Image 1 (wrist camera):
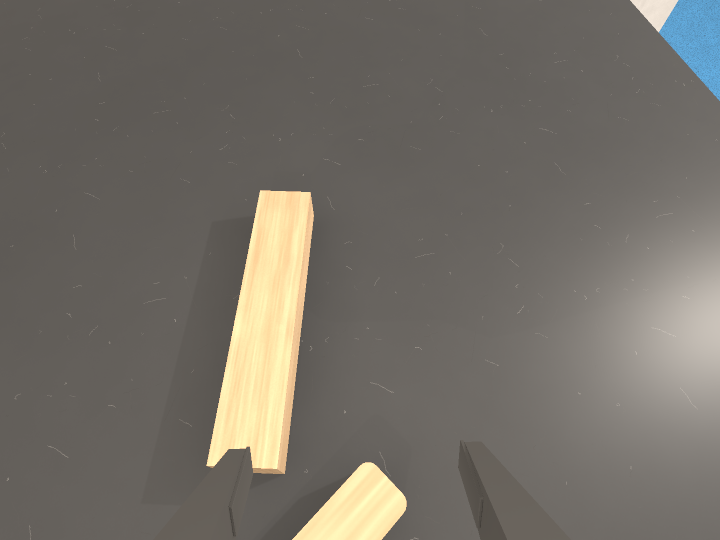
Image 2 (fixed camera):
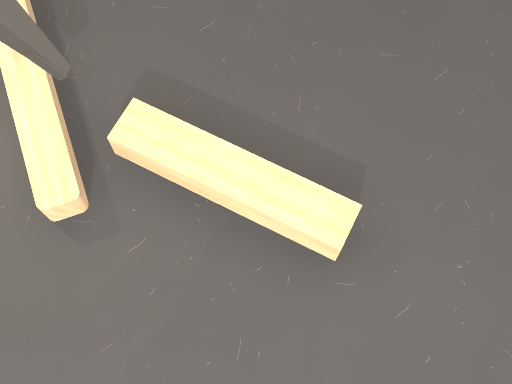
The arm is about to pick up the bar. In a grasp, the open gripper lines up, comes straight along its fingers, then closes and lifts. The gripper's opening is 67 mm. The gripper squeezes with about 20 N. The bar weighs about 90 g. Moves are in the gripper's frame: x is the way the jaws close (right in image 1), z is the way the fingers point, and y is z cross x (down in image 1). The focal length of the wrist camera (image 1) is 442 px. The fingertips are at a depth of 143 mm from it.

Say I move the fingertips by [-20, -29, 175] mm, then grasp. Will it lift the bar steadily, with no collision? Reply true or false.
false
